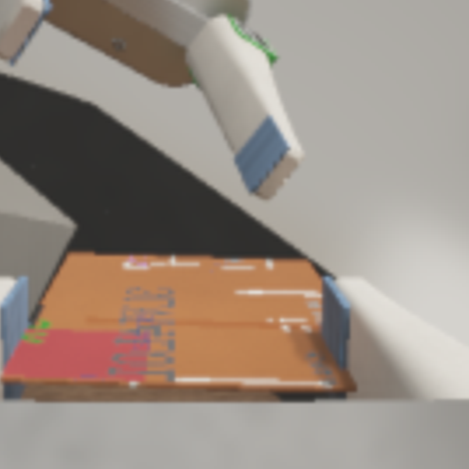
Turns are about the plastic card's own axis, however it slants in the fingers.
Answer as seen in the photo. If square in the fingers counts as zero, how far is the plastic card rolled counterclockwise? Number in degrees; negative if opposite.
-2

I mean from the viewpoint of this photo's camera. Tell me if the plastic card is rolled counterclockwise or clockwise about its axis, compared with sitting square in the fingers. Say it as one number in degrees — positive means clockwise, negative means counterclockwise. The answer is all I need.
2

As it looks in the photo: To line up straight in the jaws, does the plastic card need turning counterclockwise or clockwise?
Counterclockwise
